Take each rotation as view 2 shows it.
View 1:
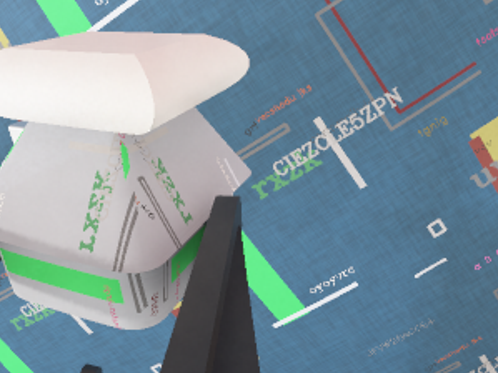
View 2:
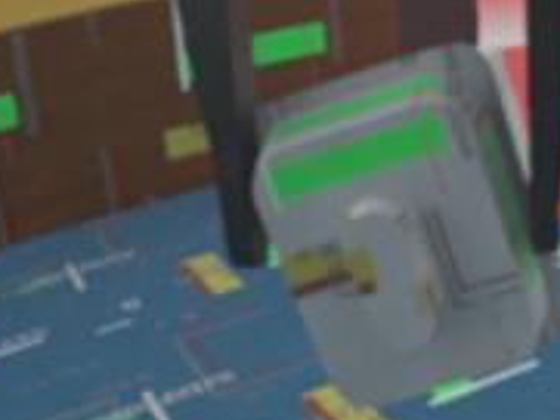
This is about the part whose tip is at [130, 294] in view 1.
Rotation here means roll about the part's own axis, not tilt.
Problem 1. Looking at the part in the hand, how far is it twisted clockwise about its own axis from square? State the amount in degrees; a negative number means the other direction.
-15
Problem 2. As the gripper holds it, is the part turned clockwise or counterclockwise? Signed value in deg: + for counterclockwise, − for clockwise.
15
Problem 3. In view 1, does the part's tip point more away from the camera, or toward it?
Away
